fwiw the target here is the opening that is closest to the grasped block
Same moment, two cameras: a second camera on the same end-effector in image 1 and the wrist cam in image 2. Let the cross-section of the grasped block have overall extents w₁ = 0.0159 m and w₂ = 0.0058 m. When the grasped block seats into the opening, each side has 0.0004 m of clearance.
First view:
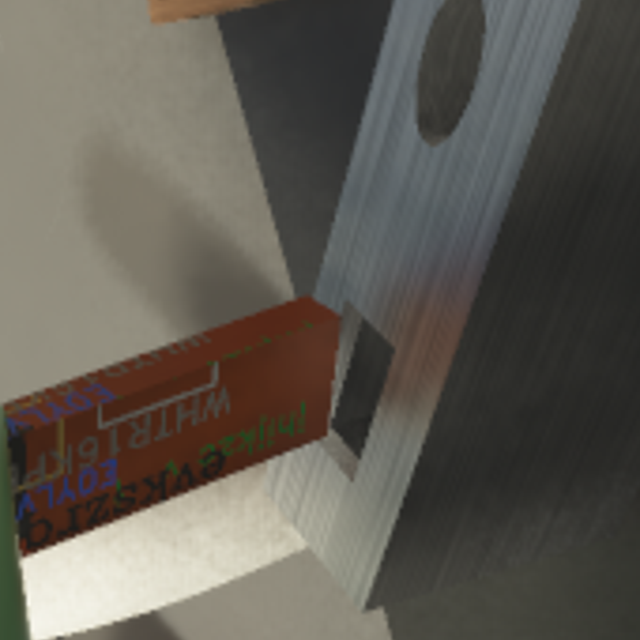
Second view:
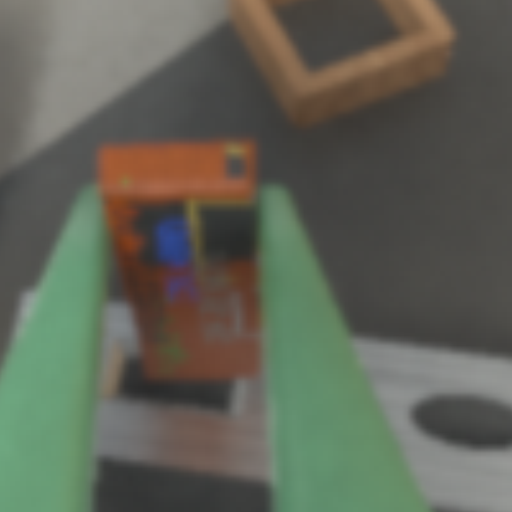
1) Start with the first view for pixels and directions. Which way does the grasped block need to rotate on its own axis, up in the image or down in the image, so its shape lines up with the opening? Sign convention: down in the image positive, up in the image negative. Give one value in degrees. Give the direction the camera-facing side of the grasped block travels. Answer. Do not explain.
+10
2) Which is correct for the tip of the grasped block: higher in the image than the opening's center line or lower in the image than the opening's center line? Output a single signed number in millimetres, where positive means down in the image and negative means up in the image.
-3.9
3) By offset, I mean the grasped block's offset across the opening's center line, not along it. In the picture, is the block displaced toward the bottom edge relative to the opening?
No
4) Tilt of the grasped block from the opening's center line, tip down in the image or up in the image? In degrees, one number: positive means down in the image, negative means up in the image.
-6
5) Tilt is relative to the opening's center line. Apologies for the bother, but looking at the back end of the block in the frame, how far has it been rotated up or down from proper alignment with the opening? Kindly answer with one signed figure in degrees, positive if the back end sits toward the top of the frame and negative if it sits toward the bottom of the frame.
-6°
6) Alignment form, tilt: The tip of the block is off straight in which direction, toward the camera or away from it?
The tip is off straight by 4° away from the camera.
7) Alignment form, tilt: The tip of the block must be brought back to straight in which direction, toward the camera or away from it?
The tip must be brought back 4° toward the camera.
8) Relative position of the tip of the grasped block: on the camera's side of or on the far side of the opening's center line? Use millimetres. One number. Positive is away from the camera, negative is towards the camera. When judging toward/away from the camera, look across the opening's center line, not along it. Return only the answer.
-1.7
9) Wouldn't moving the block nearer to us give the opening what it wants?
No
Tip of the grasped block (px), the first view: (323, 364)
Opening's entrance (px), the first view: (349, 392)
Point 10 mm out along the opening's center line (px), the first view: (275, 411)
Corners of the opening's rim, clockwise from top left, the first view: (350, 318), (383, 353), (348, 463), (318, 429)
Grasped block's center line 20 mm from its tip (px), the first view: (181, 418)
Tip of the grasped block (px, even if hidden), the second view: (204, 361)
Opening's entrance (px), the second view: (176, 378)
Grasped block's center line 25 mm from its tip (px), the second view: (195, 295)
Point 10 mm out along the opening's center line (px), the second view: (174, 346)
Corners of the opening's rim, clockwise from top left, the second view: (122, 349), (237, 366), (230, 407), (114, 390)
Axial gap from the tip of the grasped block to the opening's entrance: 3.5 mm
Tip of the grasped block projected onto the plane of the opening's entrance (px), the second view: (205, 372)
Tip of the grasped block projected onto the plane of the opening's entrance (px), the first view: (349, 357)
